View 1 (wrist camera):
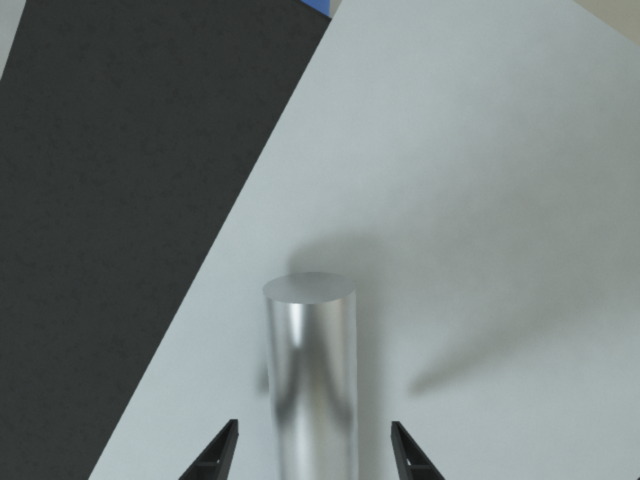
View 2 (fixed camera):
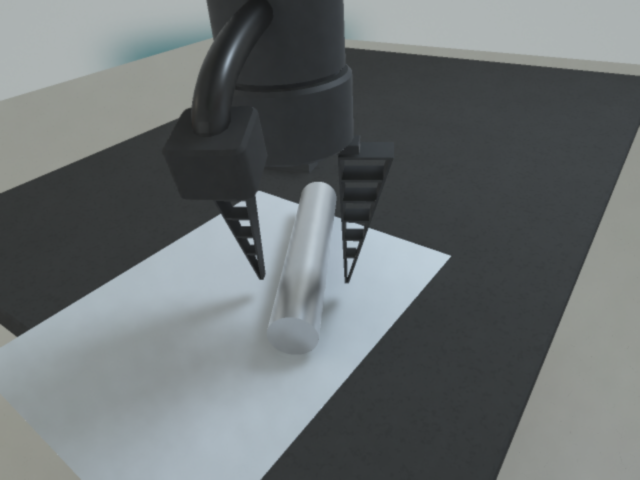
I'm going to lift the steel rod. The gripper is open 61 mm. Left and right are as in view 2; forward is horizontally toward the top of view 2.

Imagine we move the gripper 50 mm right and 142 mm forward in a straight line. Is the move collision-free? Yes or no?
No
